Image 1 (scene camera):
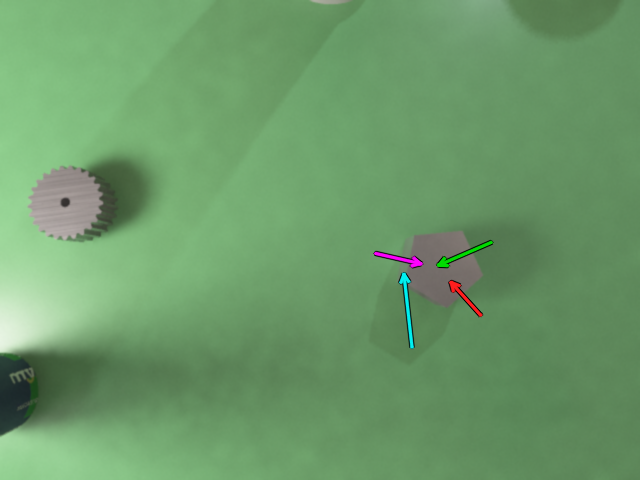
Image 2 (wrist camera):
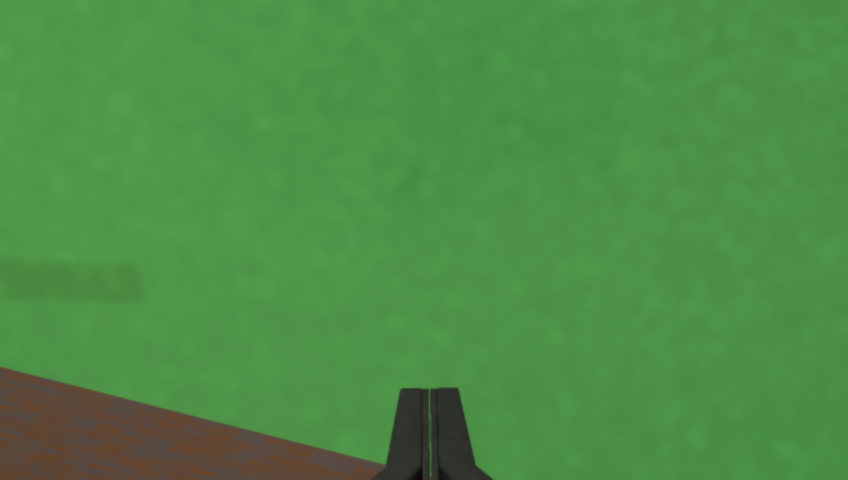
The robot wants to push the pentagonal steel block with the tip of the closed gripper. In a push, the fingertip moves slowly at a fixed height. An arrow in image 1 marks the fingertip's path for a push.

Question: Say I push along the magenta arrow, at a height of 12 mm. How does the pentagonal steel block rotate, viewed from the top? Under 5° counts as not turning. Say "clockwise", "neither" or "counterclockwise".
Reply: neither
